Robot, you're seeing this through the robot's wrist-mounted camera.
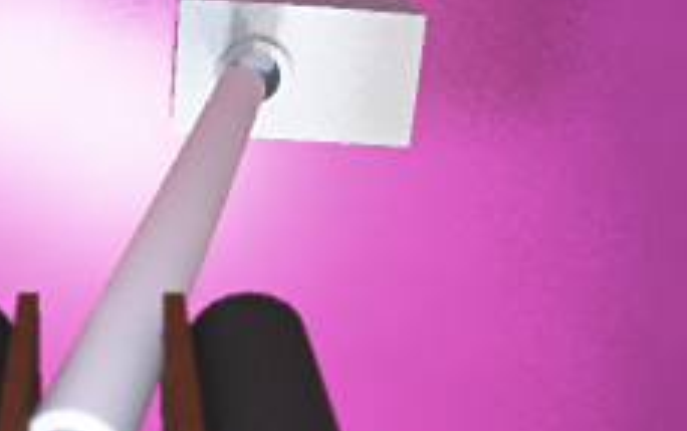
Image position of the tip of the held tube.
(241, 88)

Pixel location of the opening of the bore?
(254, 77)

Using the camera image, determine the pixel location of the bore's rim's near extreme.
(246, 52)

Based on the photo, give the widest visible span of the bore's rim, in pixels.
54 px

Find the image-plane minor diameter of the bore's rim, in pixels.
52 px

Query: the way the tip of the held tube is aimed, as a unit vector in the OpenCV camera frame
[0.23, -0.33, 0.92]

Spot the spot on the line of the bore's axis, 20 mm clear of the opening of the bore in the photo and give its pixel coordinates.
(264, 108)

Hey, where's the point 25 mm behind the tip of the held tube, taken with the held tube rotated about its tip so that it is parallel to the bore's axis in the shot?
(252, 130)

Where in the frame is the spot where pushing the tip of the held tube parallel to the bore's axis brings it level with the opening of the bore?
(239, 81)

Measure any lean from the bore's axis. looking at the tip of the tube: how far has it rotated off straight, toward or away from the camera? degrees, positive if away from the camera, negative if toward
+5°

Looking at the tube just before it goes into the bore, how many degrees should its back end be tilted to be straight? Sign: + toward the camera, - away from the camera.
-5°

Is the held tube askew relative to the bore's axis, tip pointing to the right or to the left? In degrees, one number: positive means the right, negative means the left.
10

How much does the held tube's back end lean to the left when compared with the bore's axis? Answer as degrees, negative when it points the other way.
10

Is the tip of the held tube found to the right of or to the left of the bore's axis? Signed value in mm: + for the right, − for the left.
-3

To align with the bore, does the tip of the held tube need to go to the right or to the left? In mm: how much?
Right, 3 mm

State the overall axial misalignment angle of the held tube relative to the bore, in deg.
11°
